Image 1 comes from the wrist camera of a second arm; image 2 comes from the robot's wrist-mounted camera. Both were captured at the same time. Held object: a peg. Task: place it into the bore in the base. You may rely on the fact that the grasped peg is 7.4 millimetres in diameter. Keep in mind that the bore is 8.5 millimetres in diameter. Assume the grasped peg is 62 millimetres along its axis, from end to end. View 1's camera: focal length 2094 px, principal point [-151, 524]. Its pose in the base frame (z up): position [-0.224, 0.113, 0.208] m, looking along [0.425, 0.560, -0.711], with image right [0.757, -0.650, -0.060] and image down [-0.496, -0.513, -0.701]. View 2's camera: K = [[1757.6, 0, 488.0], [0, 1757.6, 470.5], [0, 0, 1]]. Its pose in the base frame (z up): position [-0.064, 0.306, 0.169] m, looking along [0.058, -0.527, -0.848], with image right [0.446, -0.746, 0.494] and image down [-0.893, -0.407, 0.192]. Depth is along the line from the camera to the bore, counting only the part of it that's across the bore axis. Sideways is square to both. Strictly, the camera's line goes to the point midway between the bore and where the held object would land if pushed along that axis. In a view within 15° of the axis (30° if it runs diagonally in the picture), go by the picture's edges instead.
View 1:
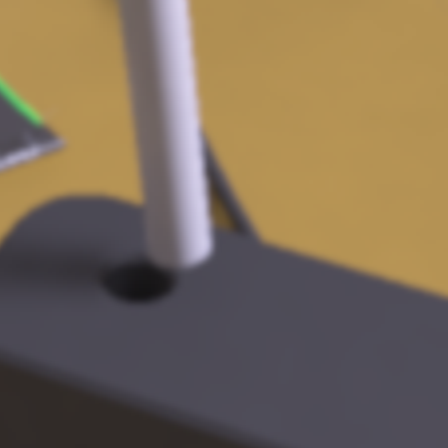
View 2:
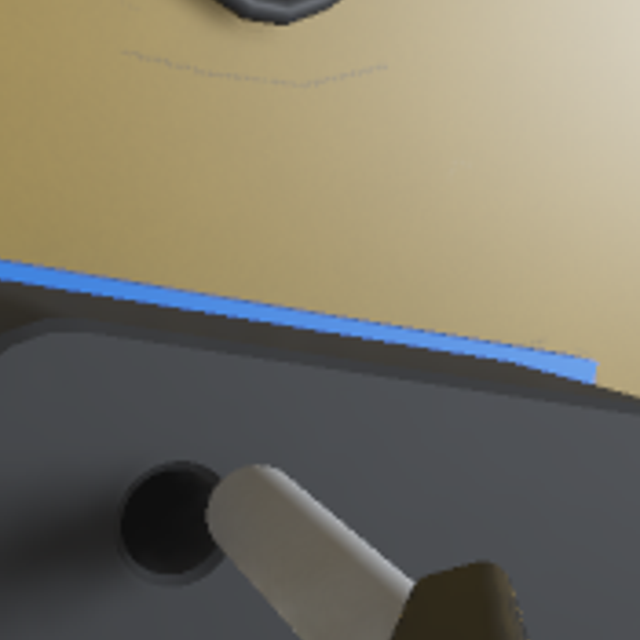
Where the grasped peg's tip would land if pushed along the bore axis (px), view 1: [177, 277]
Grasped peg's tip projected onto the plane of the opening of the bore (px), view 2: [232, 500]
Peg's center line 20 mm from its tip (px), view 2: [329, 585]
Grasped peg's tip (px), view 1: [179, 248]
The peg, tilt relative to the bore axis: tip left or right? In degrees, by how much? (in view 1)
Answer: 8 deg right
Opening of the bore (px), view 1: [137, 278]
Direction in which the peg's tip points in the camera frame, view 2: [-0.37, -0.22, 0.90]
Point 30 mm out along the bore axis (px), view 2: [340, 627]
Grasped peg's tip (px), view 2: [254, 512]
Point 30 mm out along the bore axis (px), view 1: [147, 70]
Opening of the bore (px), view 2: [176, 524]
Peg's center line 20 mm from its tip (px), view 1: [163, 109]
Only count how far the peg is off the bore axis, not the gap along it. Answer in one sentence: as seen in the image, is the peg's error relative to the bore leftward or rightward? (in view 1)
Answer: Its error is rightward.
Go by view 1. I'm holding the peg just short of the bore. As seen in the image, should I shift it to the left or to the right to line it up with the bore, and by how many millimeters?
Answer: To the left, 4.9 mm
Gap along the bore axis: 4.5 mm
